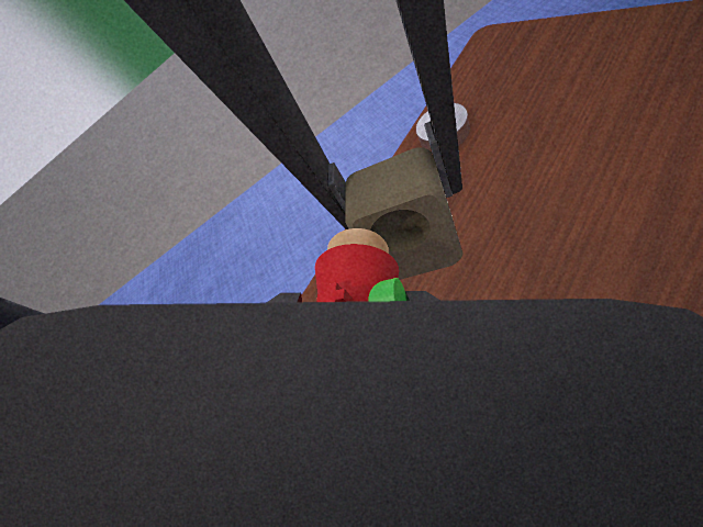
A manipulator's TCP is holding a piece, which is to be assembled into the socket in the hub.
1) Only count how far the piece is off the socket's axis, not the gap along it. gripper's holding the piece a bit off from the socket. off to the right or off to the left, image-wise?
to the left
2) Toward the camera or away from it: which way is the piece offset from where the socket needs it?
Toward
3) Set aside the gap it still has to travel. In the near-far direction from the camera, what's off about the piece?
It's too near the camera.
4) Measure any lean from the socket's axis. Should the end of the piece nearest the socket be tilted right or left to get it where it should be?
left
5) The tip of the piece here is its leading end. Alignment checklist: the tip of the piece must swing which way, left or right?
left
